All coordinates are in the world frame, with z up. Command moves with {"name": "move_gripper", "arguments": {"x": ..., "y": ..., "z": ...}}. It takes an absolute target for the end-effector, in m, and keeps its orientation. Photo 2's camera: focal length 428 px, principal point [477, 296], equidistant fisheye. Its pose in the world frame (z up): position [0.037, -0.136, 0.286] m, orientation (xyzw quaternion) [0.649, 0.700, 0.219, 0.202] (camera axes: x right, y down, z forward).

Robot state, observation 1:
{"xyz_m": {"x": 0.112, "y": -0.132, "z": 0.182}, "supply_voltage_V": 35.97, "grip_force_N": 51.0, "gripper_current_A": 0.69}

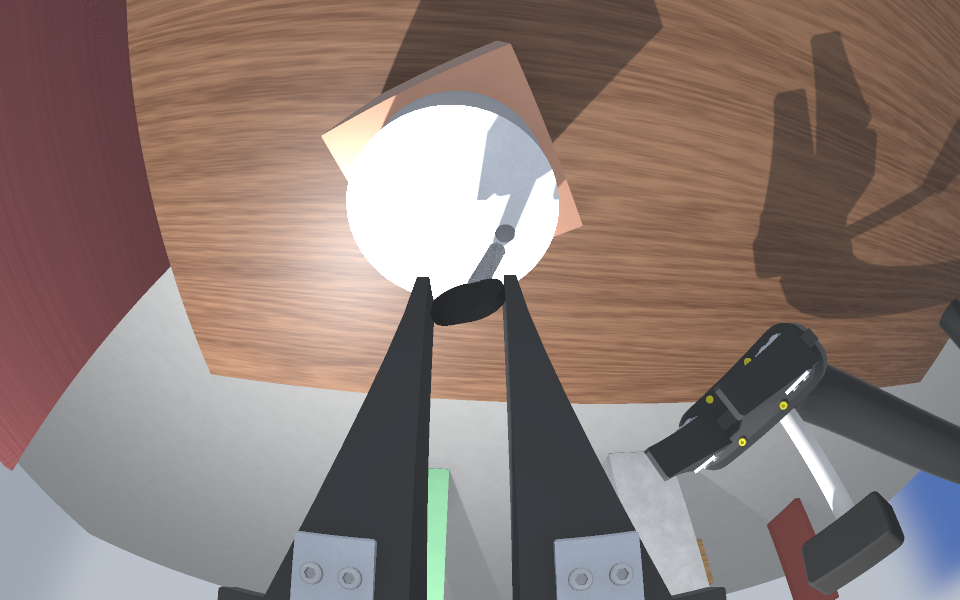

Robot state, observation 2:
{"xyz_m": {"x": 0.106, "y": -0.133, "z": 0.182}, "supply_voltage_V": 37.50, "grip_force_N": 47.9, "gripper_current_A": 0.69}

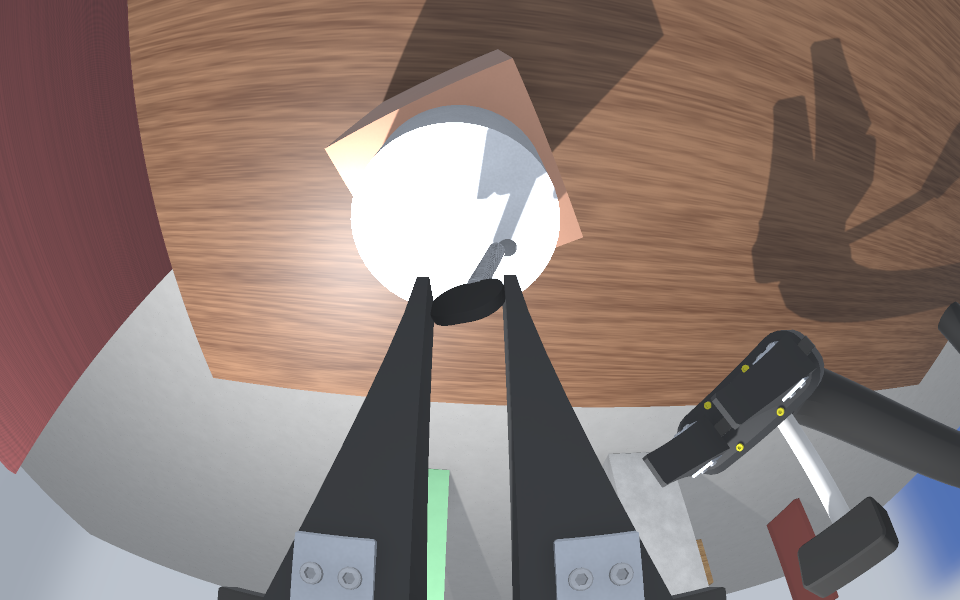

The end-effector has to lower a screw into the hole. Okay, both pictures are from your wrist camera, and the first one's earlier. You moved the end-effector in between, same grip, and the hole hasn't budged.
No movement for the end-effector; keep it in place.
{"name": "move_gripper", "arguments": {"x": 0.106, "y": -0.133, "z": 0.182}}
